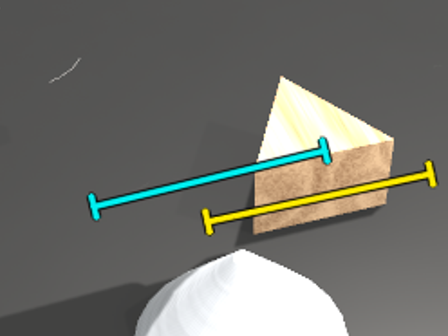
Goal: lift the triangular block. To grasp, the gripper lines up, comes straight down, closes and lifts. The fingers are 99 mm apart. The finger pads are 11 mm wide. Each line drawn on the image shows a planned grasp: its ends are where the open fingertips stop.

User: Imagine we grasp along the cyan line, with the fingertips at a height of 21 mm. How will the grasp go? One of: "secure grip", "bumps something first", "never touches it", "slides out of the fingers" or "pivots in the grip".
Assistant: bumps something first
